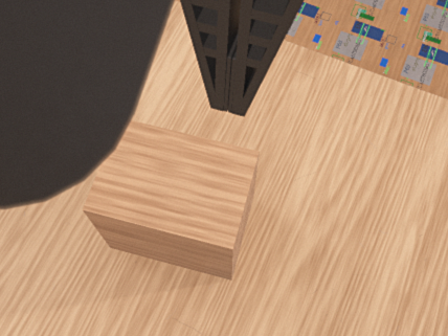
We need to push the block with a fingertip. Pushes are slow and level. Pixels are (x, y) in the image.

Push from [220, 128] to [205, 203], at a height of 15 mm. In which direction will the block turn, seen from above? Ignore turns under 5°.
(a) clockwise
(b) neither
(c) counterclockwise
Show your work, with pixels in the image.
In the image, it goes mostly down.
The center of mass is at [178, 203]. Projected to the push's height, it's at [181, 214].
The push's line passes right of the center of mass.
Pushing down, right of the center of mass, turns it clockwise.
Answer: a
